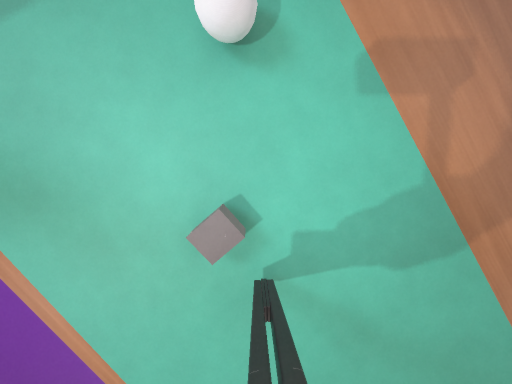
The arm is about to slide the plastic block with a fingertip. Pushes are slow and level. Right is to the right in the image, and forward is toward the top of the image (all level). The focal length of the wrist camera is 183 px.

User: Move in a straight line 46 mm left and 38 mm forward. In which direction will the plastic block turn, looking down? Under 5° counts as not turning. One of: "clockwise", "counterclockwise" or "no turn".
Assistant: clockwise

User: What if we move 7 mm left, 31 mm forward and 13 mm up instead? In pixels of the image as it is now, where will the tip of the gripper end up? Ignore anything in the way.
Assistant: [255, 258]

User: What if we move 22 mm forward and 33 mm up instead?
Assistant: [267, 286]

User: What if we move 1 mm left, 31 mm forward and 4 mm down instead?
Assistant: [262, 249]
